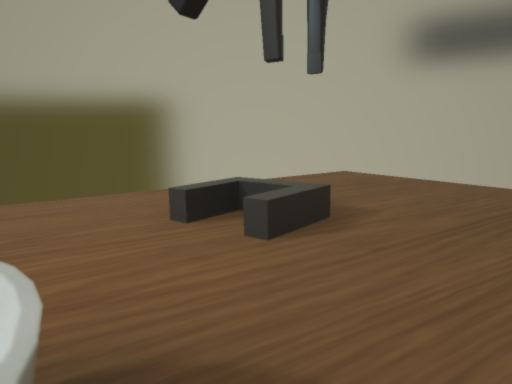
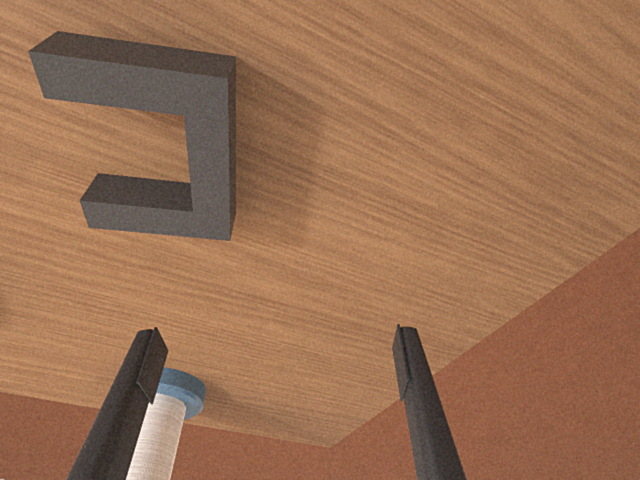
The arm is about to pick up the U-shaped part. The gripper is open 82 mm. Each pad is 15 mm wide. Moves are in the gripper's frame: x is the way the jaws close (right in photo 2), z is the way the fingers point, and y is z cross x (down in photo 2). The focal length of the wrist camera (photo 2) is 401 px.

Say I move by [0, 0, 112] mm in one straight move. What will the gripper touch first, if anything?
The U-shaped part
